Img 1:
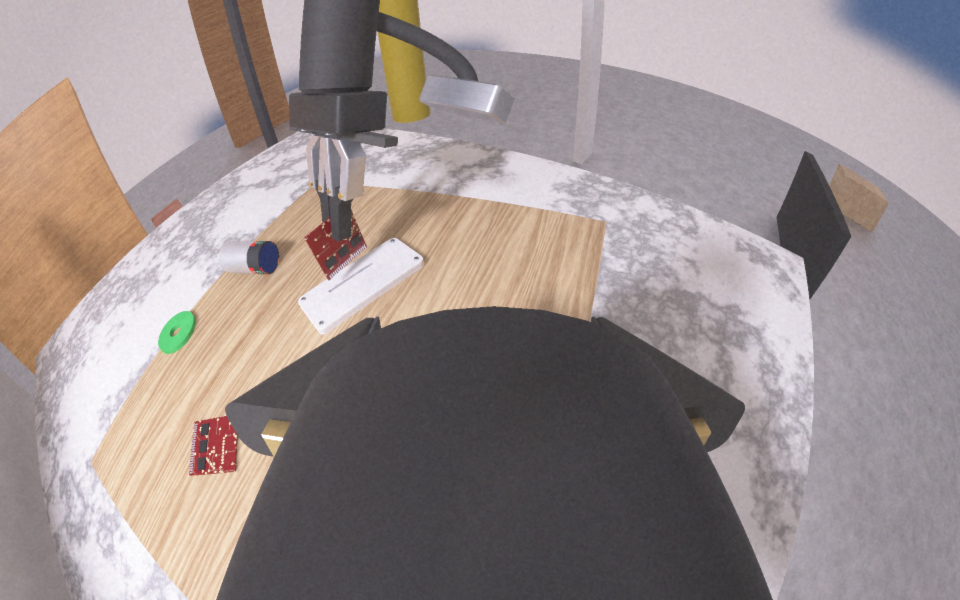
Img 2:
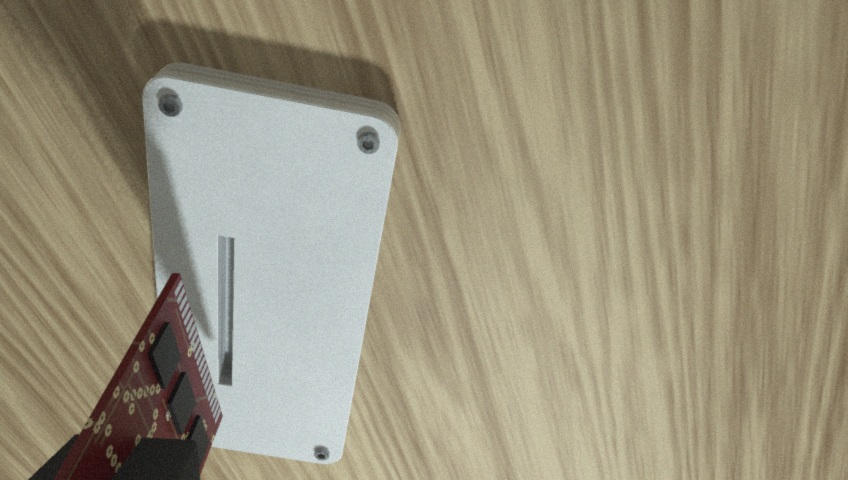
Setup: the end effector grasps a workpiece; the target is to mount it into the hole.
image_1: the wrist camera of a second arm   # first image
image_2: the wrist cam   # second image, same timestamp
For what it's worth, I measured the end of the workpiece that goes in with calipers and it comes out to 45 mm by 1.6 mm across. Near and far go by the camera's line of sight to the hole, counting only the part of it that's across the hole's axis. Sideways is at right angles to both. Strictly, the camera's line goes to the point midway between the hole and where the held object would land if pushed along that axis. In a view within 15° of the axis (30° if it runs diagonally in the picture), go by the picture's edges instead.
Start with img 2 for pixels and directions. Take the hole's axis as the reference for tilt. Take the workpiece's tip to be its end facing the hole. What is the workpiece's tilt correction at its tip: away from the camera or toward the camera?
The tip needs 3.7° away from the camera.

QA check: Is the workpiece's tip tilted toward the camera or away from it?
The tip is tilted 3.7° toward the camera.

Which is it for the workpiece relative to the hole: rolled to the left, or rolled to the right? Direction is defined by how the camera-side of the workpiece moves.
Left

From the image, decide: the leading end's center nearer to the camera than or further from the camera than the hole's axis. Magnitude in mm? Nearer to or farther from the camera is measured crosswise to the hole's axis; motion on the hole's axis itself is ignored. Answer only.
Nearer, 1.7 mm

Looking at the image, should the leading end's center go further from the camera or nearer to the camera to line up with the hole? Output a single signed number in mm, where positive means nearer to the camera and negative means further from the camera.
-1.7
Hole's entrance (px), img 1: (351, 276)
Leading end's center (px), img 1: (347, 263)
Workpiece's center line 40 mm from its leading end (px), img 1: (330, 226)
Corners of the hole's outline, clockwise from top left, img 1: (328, 290), (372, 261), (374, 263), (329, 292)
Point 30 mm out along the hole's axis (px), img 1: (340, 250)
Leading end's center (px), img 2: (200, 351)
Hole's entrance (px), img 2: (225, 317)
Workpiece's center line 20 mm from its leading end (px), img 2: (163, 430)
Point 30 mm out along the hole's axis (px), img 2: (179, 421)
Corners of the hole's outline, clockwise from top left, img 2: (217, 235), (233, 238), (231, 385), (218, 383)
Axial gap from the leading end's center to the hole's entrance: 13.3 mm
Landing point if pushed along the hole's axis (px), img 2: (219, 309)
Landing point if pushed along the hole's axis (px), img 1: (352, 274)

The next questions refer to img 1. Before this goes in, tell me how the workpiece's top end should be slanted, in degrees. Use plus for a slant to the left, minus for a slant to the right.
-3.7°
